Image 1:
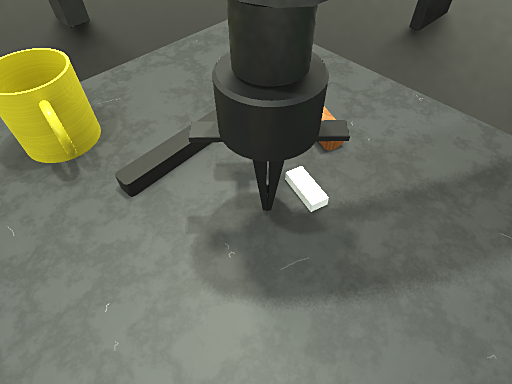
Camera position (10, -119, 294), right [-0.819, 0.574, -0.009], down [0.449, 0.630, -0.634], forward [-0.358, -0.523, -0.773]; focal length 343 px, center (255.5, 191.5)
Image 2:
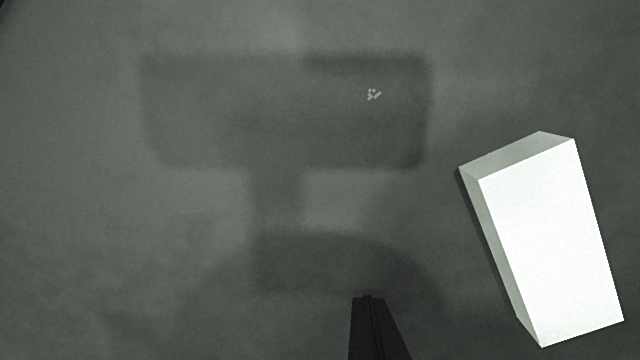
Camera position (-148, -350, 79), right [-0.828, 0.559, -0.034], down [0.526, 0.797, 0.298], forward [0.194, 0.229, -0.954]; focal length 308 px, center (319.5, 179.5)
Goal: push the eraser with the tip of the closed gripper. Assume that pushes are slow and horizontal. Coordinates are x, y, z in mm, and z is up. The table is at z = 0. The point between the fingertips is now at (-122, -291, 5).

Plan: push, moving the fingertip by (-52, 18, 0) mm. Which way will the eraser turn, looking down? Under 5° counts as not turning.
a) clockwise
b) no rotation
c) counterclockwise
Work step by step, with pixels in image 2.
The push goes from (366, 311) to (565, 273).
In image 2, it goes mostly right.
The center of mass is at (540, 243).
The push's line passes below the center of mass.
Pushing right, below the center of mass, turns it counterclockwise.
Answer: c

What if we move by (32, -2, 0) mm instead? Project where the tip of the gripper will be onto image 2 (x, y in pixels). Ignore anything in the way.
(272, 353)
